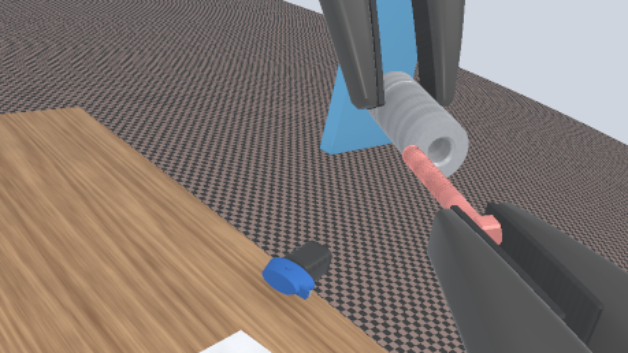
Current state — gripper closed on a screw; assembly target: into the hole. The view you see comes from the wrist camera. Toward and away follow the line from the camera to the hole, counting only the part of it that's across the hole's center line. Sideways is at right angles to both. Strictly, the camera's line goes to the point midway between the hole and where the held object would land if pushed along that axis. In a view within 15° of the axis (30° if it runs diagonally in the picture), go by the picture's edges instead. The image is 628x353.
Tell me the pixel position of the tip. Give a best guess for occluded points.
[410, 153]

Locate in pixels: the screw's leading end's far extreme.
[415, 159]

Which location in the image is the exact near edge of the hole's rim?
[434, 143]

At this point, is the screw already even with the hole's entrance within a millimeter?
yes

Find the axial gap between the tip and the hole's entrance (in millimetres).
0.3

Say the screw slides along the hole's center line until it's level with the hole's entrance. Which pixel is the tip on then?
[409, 152]

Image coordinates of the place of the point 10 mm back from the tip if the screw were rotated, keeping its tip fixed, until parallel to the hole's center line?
[431, 180]

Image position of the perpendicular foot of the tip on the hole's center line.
[441, 152]

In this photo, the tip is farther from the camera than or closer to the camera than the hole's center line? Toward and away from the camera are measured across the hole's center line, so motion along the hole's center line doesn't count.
closer

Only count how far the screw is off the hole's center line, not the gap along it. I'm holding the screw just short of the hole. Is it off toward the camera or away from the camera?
It's off toward the camera.

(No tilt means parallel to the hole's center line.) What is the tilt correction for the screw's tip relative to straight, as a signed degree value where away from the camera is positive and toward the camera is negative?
+2.6°
